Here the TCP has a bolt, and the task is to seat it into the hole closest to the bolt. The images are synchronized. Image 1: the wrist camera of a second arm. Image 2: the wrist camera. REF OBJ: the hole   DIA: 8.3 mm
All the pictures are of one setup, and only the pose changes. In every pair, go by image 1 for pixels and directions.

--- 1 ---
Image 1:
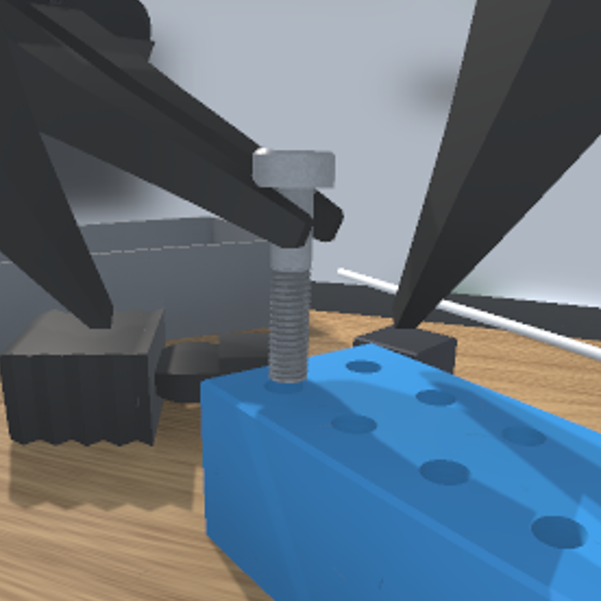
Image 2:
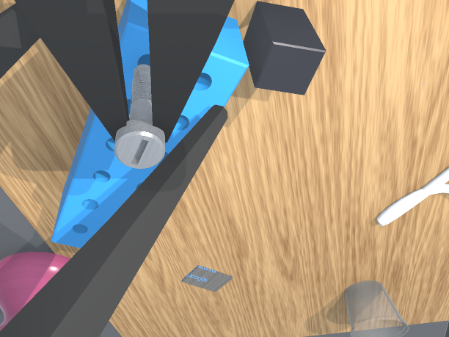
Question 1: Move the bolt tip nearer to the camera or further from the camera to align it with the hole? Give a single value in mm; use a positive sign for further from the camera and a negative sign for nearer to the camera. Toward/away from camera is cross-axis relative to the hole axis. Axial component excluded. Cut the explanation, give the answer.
2.5

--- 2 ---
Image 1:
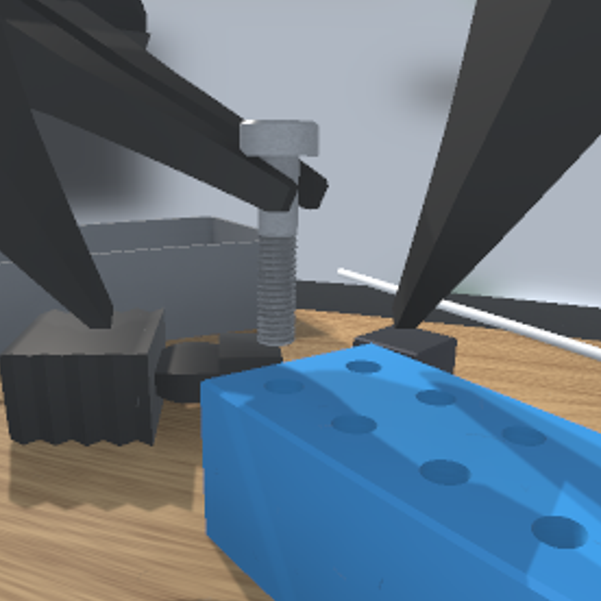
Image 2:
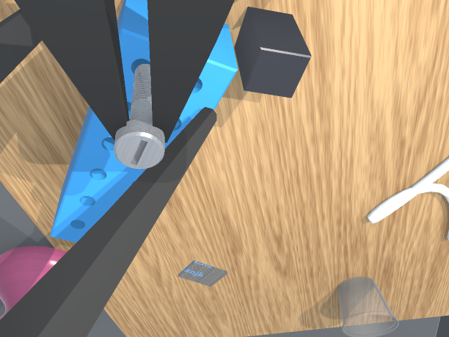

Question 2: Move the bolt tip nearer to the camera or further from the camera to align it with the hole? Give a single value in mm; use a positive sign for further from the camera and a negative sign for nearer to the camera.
-3.5

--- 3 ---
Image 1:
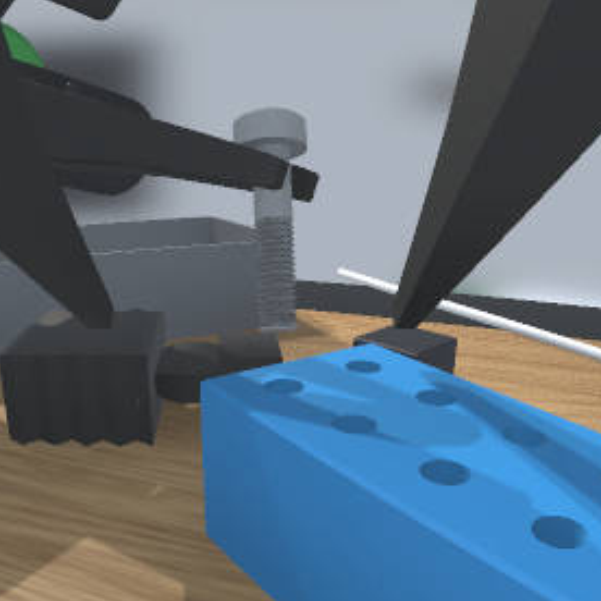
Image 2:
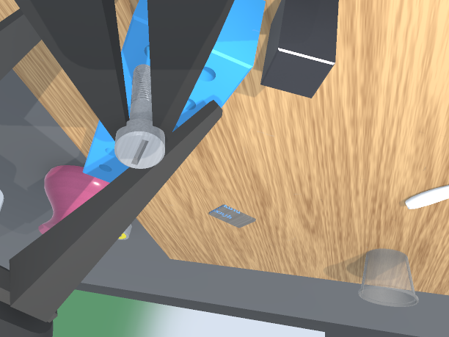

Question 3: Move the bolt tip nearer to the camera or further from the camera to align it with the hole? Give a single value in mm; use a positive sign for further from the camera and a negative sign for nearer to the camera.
0.3

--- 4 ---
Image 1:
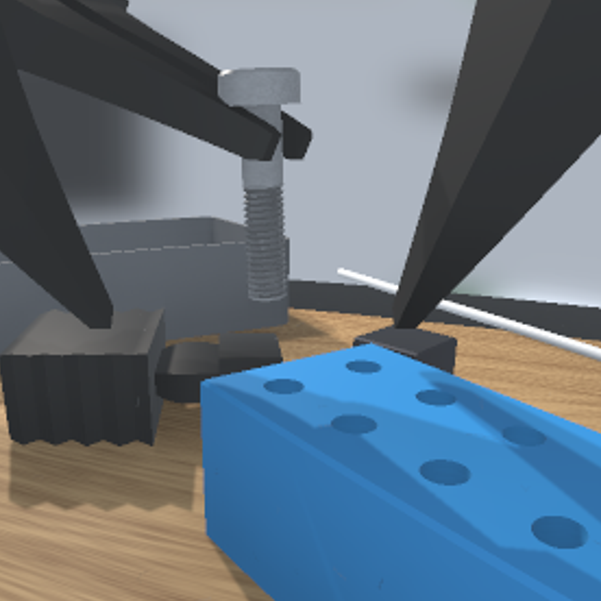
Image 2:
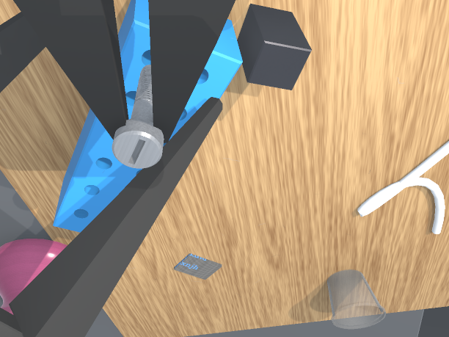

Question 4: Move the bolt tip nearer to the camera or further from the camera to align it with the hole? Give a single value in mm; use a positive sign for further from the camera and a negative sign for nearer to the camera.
-2.5
